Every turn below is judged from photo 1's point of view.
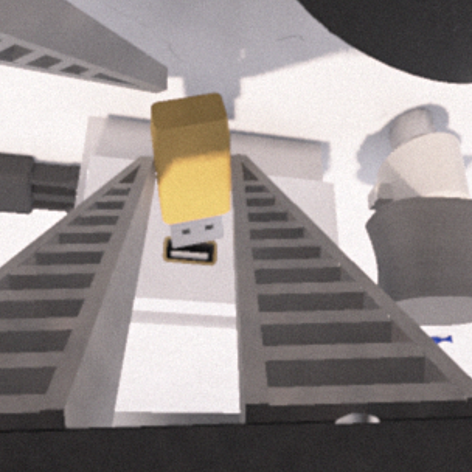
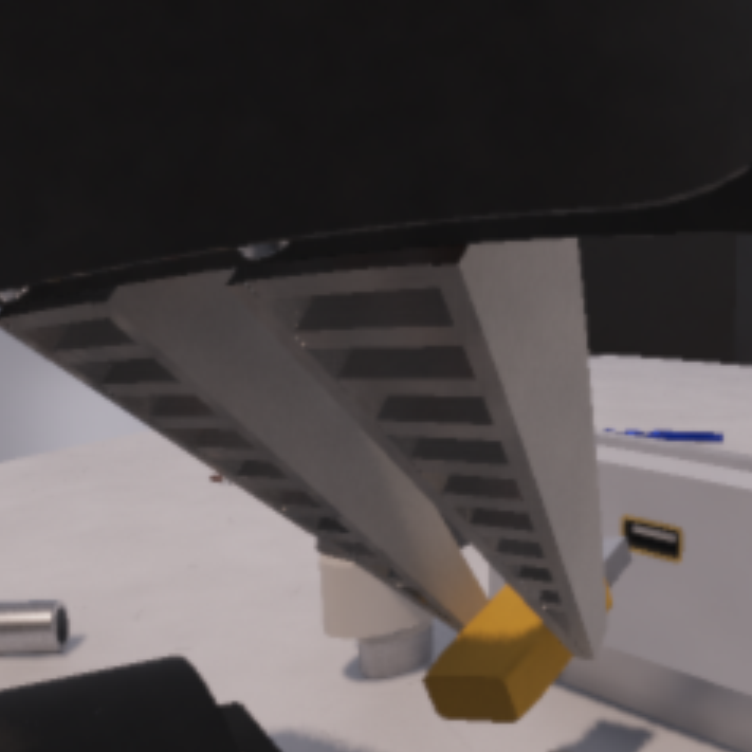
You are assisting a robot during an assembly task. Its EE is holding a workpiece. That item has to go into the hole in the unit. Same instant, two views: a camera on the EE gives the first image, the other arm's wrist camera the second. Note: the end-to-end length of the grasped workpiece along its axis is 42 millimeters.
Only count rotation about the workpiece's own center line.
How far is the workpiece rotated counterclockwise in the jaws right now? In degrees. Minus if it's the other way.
11
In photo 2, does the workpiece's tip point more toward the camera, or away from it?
Away
